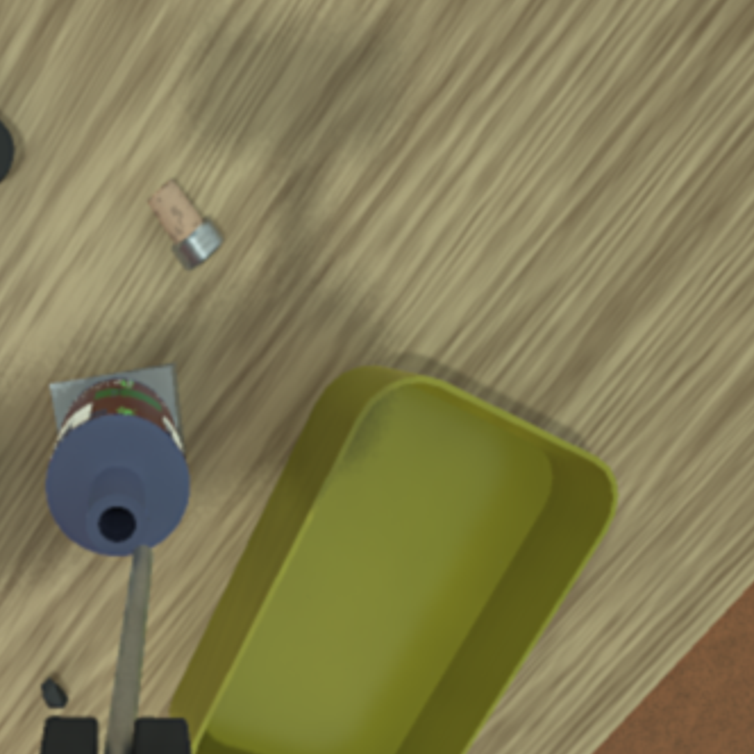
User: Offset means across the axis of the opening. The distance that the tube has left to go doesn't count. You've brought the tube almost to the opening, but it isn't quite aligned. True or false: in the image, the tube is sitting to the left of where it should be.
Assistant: False

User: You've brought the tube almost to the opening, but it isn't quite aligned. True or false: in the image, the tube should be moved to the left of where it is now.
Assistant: True

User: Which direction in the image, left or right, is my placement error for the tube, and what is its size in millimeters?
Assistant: Right, 6.9 mm

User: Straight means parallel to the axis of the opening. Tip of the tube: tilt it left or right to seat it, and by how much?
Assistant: Left by 5°

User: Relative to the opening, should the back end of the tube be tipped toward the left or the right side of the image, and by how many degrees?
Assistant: Toward the right side, 5 degrees

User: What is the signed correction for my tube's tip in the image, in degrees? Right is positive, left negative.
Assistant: -5°

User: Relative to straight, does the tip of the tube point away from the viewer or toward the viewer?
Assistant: toward

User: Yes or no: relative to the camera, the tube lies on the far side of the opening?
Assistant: Yes

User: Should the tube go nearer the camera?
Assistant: Yes
